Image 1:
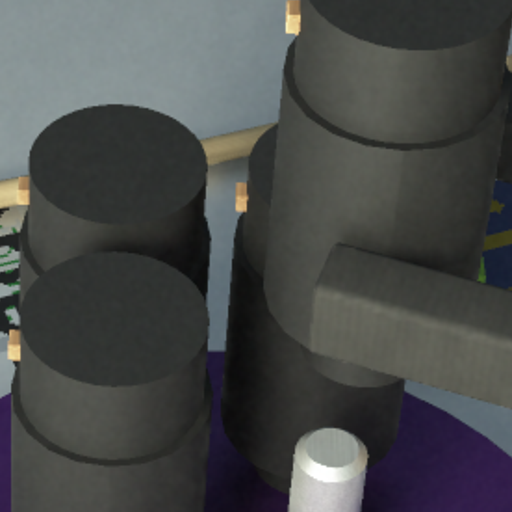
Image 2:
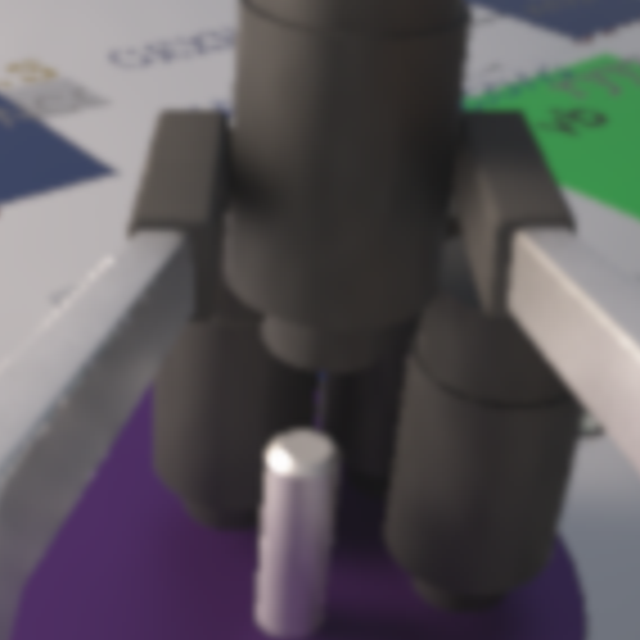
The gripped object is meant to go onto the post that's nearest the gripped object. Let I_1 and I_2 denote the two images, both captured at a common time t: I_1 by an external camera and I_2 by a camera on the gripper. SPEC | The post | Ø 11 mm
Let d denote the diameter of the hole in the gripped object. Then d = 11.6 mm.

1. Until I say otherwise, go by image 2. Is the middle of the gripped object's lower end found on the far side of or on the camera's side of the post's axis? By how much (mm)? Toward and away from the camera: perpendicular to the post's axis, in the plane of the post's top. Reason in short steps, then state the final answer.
Image 2: bottom at [326, 338], post at [304, 447]
Image 1: bottom at [361, 343], post at [332, 447]
Let g be the gap along the axis, d the offset away from image 2's camera, and s the offset to the right in image 2
s ≈ 1.8 mm
In image 2 it looks 15.8 mm out along the axis: 0.79 g + 0.62 d = 15.8
In image 1 it looks 2.3 mm across the axis (right is positive): -0.96 d + 0.28 s = 2.3
Solving: g = 21.5 mm, d = -1.9 mm
So: Camera's side, 1.9 mm
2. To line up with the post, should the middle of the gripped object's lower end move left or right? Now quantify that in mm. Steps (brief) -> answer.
Bottom at [326, 338], post at [304, 447]
Gap along the axis ≈ 21.5 mm
Pushed straight on, it lands at [315, 455]
Its miss has a component of 11.7 px right
Scale that way ≈ 6.59 px/mm
Offset = 11.7 / 6.59 = 1.8 mm
So: Left, 1.8 mm
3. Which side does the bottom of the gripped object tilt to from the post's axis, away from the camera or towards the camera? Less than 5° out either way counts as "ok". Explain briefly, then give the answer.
Bottom at [326, 338]
30 mm back along its center line: [343, 146]
If it were straight, that would be at [343, 146]
The difference has a component of 0.0 px away from the camera
At about 3.03 px/mm, that's 0.0 / 3.03 = 0.0 mm
Its back end leans asin(0.0 / 30) = 0° that way
So: ok
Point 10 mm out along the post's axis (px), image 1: [337, 402]
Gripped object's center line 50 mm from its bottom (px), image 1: [397, 74]
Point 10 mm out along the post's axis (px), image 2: [309, 394]
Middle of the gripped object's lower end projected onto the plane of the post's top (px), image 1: [348, 444]
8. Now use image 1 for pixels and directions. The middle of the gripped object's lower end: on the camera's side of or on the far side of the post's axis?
Far side
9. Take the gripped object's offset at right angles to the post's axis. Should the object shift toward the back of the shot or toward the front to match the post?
Toward the front
